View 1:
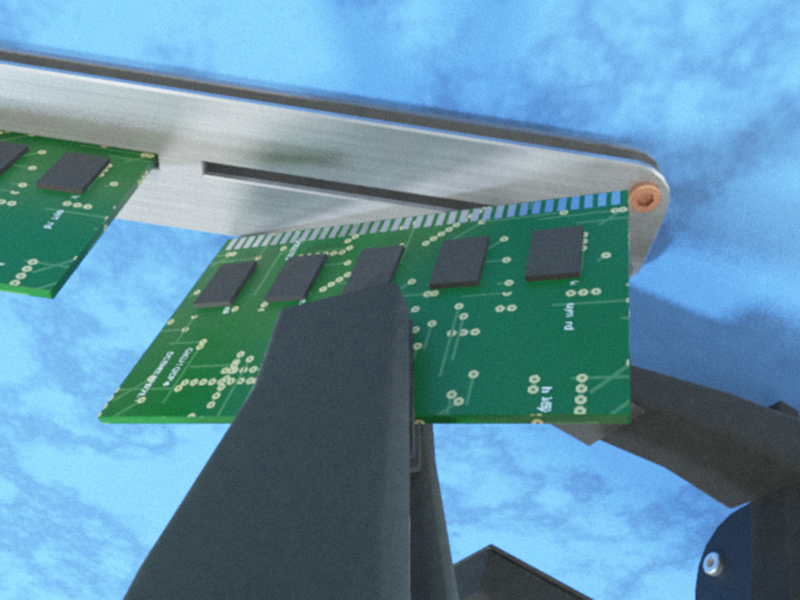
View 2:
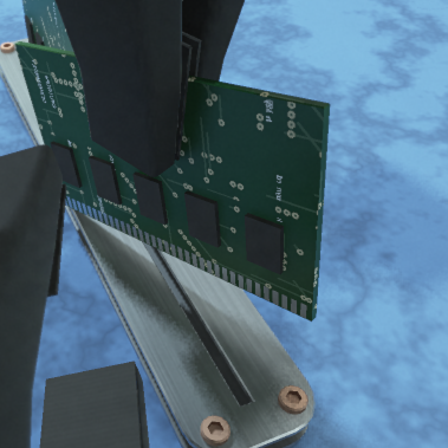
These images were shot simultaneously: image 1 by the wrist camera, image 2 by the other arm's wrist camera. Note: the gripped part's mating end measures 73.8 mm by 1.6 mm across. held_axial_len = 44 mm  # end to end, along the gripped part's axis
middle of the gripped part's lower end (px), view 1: (405, 220)
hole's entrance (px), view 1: (409, 200)
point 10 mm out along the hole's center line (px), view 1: (405, 230)
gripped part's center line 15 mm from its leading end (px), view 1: (383, 274)
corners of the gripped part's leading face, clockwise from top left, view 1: (234, 237), (617, 190), (618, 198), (238, 244)
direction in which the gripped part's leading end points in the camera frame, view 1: [0.24, -0.65, 0.72]
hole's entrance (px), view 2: (166, 270)
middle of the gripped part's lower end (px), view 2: (166, 250)
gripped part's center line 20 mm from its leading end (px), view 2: (154, 178)
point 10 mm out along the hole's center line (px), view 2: (167, 241)
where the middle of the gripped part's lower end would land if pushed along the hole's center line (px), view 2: (166, 269)
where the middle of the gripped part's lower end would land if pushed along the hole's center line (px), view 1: (408, 200)
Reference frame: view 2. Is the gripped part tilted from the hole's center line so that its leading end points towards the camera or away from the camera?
towards
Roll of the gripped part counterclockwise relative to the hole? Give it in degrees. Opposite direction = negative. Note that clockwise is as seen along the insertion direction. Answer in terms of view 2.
25
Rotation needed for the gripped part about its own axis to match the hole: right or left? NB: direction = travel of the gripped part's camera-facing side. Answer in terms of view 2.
left
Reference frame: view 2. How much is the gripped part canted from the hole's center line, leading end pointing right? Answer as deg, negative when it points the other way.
8
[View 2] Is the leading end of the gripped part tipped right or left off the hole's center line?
right
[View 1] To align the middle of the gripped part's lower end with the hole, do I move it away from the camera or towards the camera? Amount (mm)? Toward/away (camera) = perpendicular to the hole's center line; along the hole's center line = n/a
0 mm
